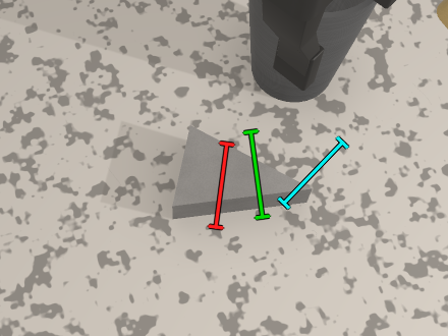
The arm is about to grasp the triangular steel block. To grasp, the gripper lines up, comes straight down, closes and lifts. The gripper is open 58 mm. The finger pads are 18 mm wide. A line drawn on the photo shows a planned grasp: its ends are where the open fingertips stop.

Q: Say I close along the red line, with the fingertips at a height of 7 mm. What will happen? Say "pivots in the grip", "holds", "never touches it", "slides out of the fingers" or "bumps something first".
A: holds
